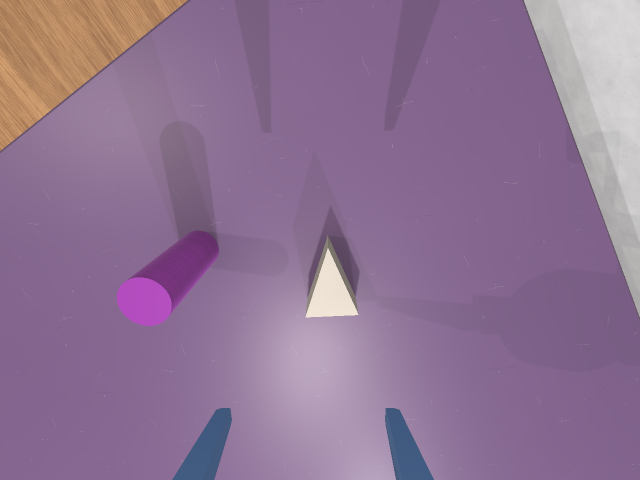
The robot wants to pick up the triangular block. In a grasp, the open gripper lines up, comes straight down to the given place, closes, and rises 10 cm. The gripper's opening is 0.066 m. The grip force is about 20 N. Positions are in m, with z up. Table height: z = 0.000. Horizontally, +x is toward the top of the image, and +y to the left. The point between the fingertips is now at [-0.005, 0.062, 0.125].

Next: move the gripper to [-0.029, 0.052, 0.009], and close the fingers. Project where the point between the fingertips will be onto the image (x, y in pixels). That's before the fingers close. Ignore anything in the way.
[329, 316]

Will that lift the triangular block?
No.

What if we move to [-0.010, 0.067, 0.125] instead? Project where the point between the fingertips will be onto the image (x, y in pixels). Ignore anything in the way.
[297, 422]

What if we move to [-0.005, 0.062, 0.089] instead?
[311, 358]
